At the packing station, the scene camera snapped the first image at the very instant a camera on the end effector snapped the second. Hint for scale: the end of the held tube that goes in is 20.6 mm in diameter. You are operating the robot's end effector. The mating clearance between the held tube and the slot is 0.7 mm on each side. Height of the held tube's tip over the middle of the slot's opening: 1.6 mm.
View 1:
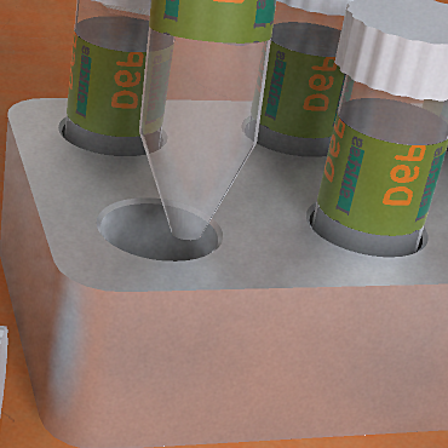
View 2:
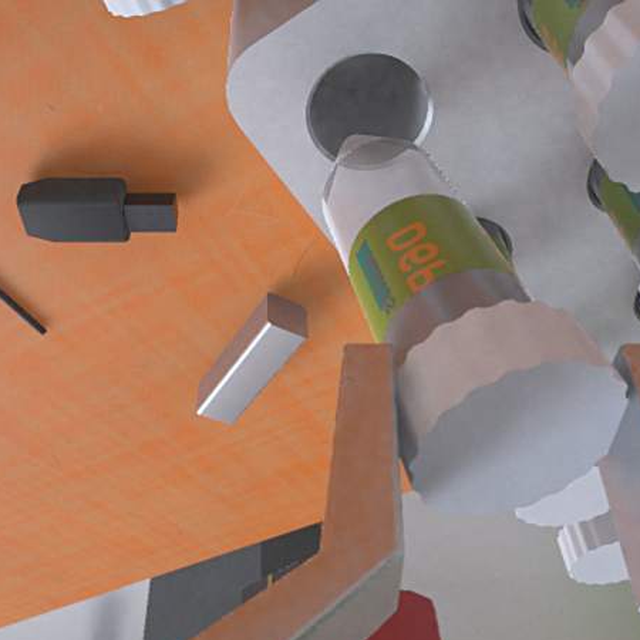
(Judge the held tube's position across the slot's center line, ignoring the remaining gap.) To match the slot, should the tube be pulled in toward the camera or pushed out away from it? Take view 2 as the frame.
Pulled in
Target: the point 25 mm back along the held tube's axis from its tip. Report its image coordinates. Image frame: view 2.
(392, 216)
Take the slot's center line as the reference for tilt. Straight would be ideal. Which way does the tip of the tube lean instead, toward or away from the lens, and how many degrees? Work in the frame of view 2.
Away from the lens, 2°
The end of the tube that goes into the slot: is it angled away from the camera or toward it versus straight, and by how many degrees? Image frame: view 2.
Away from the camera, 2°
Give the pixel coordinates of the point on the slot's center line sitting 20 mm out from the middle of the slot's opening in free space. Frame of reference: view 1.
(174, 128)
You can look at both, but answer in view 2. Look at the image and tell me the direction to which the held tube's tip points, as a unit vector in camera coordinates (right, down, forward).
[-0.24, -0.66, 0.72]
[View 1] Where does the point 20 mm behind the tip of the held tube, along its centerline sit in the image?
(198, 127)
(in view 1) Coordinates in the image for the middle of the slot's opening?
(159, 228)
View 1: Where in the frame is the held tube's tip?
(186, 235)
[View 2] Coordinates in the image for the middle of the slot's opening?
(369, 114)
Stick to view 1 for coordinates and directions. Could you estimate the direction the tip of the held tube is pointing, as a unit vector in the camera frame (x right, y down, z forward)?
[-0.08, 0.92, 0.38]
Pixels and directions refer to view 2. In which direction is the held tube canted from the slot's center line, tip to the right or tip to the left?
left
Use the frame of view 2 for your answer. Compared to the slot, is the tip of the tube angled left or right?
Left.
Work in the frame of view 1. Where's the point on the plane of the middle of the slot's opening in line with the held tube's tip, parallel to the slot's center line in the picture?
(185, 242)
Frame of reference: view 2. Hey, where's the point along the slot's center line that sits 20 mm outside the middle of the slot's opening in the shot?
(383, 174)
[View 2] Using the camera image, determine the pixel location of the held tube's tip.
(354, 147)
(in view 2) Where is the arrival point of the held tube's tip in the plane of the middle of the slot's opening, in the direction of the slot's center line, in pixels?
(354, 143)
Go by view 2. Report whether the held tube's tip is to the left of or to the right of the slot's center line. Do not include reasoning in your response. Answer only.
left
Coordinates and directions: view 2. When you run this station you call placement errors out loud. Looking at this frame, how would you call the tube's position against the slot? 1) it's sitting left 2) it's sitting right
1
